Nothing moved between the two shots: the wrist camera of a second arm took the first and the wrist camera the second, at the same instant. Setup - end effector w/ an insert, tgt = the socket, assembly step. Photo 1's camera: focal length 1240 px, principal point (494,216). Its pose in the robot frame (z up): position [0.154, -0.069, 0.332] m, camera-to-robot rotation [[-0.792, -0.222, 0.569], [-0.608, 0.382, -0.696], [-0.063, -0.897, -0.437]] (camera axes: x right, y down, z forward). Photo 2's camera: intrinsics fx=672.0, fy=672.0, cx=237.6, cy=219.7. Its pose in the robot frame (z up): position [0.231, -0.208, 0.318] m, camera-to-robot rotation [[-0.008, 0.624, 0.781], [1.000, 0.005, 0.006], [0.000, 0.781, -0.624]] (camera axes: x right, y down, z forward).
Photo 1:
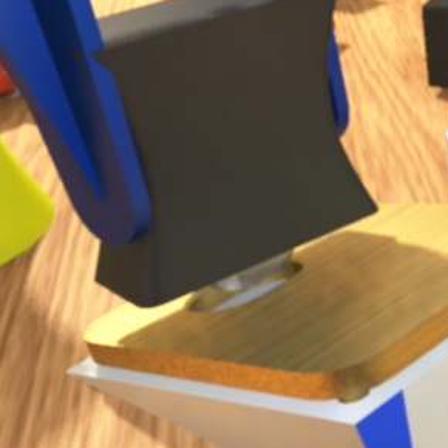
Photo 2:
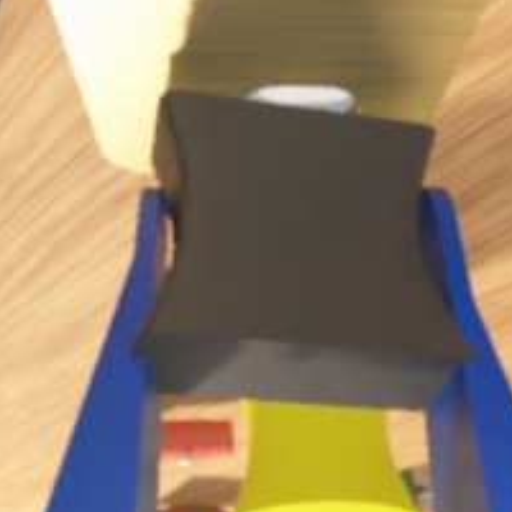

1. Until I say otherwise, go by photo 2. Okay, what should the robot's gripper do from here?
Tilt the insert's back end 8.6° farther from the camera, pivoting on its tip. Twist it 10.8° counterclockwise, as seen from its back end. Shift the insert 1.8 mm right. Then guide it straight in.

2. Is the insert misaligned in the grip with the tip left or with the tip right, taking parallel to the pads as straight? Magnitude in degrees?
0.3° right

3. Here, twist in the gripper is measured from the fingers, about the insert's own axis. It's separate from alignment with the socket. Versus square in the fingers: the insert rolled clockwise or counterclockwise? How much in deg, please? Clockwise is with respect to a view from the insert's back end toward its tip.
10.8° clockwise
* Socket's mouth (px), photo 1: (245,283)
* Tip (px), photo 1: (247,273)
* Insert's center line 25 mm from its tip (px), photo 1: (220,147)
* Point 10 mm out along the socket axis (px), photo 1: (229,233)
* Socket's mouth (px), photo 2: (296,116)
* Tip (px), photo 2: (287,124)
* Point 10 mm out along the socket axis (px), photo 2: (299,162)
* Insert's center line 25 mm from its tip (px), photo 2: (293,233)
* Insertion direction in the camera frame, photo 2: [0.00, -0.90, 0.44]
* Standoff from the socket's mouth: 1.2 mm
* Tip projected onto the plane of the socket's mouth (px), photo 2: (287,119)
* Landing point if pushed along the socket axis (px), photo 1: (249,279)
